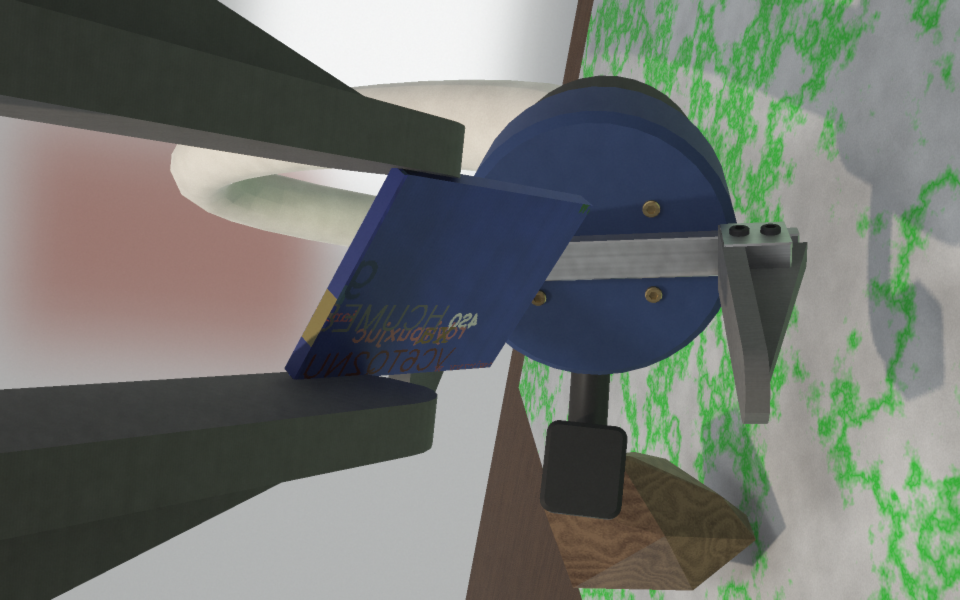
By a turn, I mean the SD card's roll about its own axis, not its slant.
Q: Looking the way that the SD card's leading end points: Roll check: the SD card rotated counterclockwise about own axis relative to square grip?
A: No
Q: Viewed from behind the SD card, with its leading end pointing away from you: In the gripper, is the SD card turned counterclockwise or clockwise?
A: Clockwise
